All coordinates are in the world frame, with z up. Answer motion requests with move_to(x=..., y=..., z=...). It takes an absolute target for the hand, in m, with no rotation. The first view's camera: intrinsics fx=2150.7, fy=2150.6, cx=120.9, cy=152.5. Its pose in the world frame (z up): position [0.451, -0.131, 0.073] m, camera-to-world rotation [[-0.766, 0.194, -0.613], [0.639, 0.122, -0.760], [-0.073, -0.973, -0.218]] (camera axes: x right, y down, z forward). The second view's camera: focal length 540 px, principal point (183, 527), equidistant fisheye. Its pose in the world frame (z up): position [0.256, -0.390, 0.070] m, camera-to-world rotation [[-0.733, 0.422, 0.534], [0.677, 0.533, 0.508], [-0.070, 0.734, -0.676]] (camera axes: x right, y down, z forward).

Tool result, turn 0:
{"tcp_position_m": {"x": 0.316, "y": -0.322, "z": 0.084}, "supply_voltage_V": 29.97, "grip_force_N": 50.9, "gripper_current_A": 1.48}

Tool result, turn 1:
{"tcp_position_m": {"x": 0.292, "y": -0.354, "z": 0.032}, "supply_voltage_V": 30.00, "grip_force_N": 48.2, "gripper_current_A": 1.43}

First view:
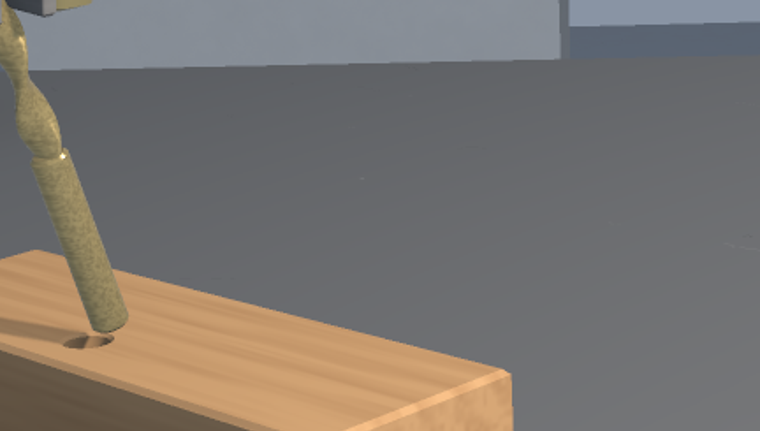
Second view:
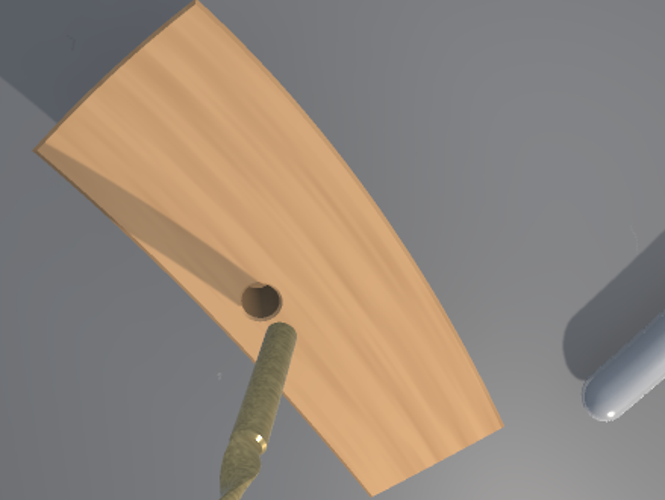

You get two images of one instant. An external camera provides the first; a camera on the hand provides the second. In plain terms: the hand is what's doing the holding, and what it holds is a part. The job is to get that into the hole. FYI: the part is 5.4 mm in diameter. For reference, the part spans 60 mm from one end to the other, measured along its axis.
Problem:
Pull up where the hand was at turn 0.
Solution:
{"x": 0.316, "y": -0.322, "z": 0.084}
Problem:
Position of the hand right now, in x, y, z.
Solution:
{"x": 0.292, "y": -0.354, "z": 0.032}
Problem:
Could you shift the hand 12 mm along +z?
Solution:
move_to(x=0.292, y=-0.354, z=0.044)
